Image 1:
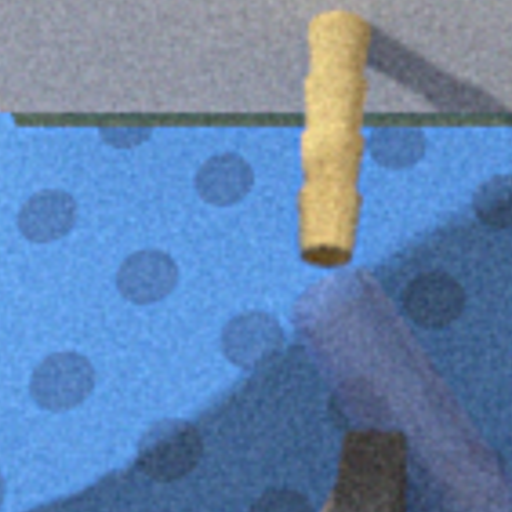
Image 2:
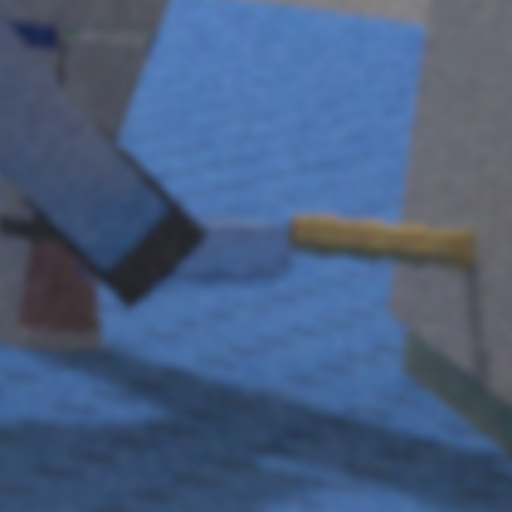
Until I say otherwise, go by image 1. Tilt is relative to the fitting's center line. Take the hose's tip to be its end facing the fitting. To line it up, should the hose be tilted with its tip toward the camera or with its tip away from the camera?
Tilt it 5° with its tip toward the camera.

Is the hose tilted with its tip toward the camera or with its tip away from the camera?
It's tilted 5° with its tip away from the camera.

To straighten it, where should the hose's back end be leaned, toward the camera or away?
It should be leaned away from the camera.

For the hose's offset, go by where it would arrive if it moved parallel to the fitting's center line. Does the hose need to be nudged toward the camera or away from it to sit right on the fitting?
Toward it

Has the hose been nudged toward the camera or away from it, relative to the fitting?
Away from it

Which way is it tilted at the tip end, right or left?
left
